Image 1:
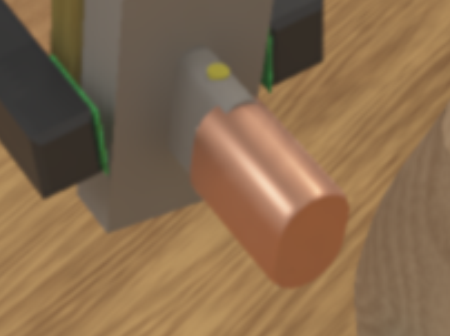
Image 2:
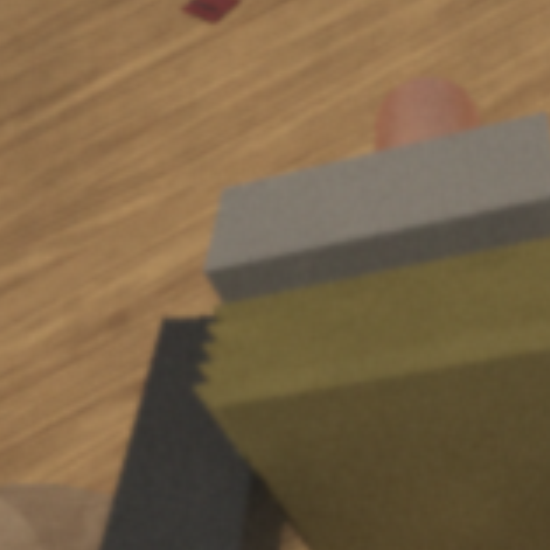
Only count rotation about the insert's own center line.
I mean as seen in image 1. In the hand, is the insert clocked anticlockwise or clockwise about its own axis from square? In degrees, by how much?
clockwise, 11°

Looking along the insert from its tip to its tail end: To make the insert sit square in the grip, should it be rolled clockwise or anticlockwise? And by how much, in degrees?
anticlockwise, 11°

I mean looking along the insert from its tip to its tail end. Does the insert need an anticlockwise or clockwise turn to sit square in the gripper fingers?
anticlockwise
